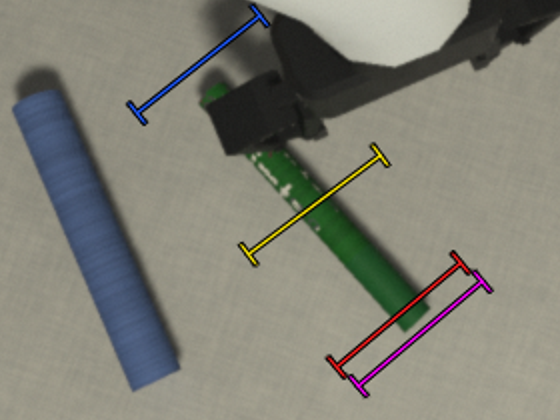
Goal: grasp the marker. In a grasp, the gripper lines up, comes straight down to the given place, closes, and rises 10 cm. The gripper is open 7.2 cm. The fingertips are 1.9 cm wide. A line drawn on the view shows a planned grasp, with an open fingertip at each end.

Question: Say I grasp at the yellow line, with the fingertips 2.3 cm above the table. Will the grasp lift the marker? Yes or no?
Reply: No
